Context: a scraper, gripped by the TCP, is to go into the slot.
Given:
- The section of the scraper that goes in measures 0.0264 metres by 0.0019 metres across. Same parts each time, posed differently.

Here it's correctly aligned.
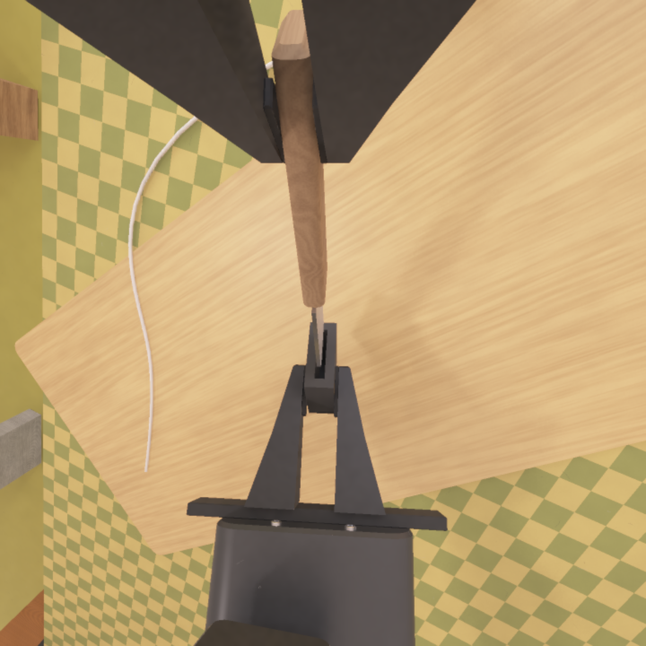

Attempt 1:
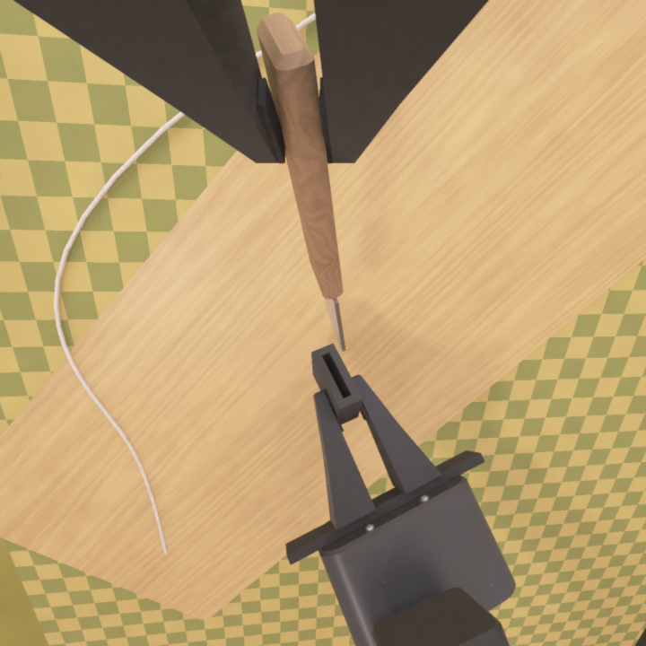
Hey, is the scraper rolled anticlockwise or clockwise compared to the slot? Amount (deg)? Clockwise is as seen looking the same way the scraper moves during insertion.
clockwise, 7°

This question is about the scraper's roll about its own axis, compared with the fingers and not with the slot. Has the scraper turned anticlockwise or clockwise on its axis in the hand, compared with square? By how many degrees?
anticlockwise, 20°

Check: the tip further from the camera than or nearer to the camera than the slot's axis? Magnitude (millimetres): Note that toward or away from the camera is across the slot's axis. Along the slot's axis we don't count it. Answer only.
further, 9 mm
